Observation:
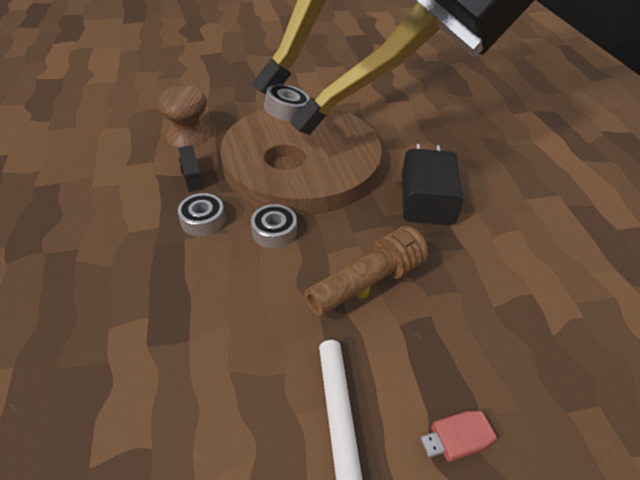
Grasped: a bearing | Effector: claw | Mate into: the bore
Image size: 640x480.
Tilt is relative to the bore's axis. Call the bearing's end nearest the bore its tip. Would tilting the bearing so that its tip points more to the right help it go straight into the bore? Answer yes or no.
yes
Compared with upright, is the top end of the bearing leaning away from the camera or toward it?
away
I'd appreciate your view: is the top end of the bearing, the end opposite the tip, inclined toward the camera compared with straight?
No
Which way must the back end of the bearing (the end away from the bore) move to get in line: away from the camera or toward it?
Toward it
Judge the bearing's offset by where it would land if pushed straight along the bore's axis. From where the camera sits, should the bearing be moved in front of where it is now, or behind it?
in front
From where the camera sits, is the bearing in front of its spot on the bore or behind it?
behind
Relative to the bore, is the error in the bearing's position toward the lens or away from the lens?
Away from the lens
